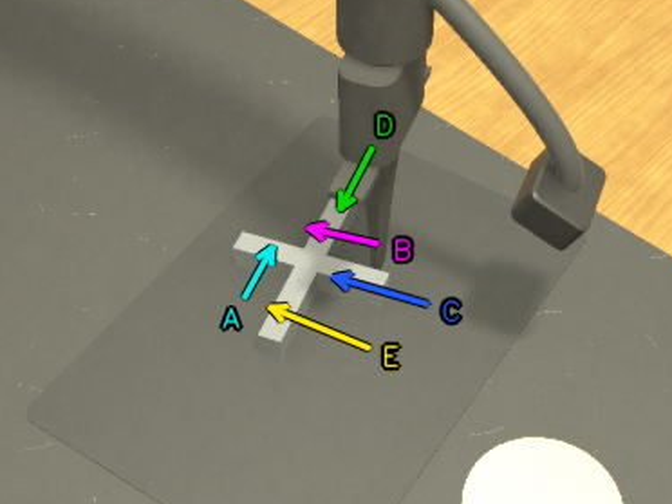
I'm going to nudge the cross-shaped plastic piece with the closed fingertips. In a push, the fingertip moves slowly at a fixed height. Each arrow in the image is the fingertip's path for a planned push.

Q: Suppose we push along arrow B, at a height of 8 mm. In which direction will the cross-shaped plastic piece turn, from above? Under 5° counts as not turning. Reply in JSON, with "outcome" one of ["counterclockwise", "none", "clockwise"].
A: {"outcome": "counterclockwise"}
